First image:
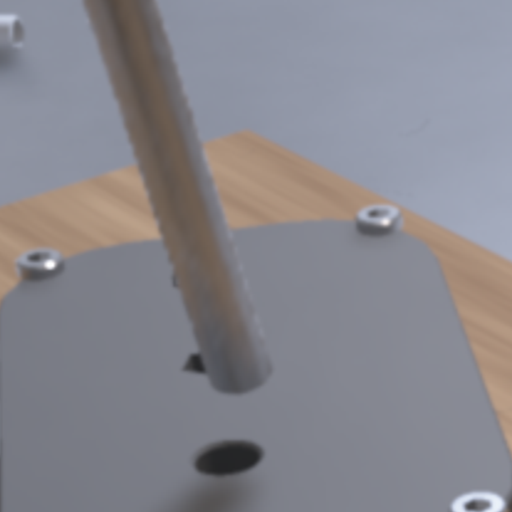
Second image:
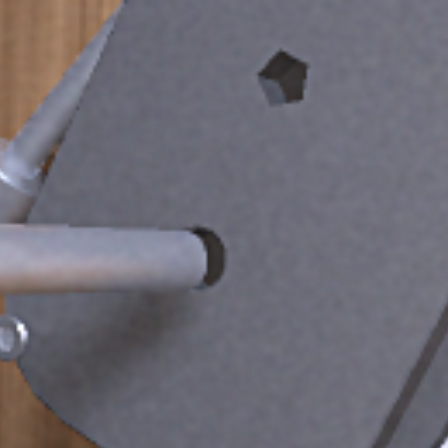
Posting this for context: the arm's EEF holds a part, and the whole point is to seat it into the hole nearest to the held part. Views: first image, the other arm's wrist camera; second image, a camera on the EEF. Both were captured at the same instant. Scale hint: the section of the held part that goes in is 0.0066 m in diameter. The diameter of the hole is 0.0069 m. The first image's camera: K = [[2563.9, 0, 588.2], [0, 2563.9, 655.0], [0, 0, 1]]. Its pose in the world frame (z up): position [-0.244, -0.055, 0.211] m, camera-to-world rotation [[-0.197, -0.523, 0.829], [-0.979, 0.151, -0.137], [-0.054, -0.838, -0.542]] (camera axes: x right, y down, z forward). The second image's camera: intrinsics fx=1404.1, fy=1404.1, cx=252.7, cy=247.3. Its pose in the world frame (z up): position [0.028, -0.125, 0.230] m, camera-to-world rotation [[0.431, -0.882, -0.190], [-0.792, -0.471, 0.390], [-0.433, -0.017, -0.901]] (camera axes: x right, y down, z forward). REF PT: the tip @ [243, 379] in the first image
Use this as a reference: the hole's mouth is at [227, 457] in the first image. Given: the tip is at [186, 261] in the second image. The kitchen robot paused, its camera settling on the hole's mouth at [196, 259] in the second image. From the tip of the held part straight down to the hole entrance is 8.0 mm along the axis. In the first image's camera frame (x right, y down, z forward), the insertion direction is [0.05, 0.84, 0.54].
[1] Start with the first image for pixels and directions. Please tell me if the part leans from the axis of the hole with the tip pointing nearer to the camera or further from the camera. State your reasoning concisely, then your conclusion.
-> If it were straight, the part would be seen about 64° from end-on
It's seen about 59° from end-on
Its tail end leans 64 - 59 = 5° nearer to the camera, so its tip points further from the camera
Answer: Further
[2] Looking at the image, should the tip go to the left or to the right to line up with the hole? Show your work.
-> Tip at [243, 379], hole at [227, 457]
Gap along the axis ≈ 8.0 mm
Pushed straight in, it lands at [252, 448]
Its miss has a component of 26.9 px to the right
Scale that way ≈ 9.77 px/mm
Offset = 26.9 / 9.77 = 2.8 mm
Answer: Left
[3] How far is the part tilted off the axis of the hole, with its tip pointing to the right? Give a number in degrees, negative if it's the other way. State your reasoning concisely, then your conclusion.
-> Tip at [243, 379]
30 mm back along its center line: [157, 116]
If it were straight, that would be at [203, 97]
The difference has a component of 48.1 px to the left
At about 10.63 px/mm, that's 48.1 / 10.63 = 4.5 mm
Its tail end leans asin(4.5 / 30) = 9° that way, so its tip points to the right
Answer: 9
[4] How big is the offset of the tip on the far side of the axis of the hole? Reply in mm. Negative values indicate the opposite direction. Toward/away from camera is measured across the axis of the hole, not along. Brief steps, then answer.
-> The first image: tip at [243, 379], hole at [227, 457]
The second image: tip at [186, 261], hole at [196, 259]
Let g be the gap along the axis, d the offset away from the first image's camera, and s the offset to the right in the first image
s ≈ 2.7 mm
In the first image it looks 7.6 mm out along the axis: 0.89 g + 0.46 d = 7.6
In the second image it looks 0.2 mm across the axis (down is positive): -0.88 d + 0.47 s = 0.2
Solving: g = 7.9 mm, d = 1.2 mm
Answer: 1.2
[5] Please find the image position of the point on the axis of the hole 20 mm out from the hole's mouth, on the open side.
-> [200, 279]
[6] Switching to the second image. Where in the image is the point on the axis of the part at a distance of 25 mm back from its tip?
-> [22, 259]
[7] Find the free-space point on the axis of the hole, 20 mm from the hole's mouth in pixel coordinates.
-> [104, 257]
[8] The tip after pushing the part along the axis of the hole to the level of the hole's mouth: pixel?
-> [219, 261]
